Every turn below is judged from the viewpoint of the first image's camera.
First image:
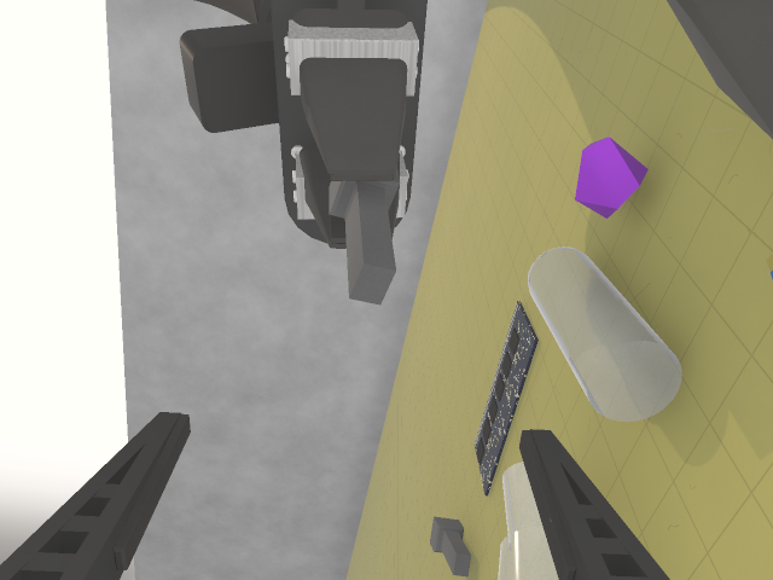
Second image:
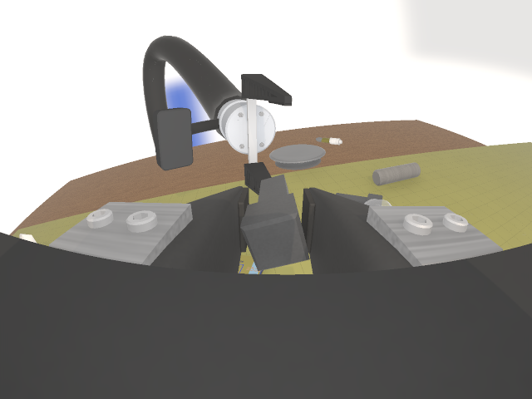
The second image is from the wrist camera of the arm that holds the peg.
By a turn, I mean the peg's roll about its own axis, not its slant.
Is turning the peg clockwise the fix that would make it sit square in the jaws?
no

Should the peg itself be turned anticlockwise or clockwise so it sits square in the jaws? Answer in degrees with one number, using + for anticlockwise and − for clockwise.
16.9

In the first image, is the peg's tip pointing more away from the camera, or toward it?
toward
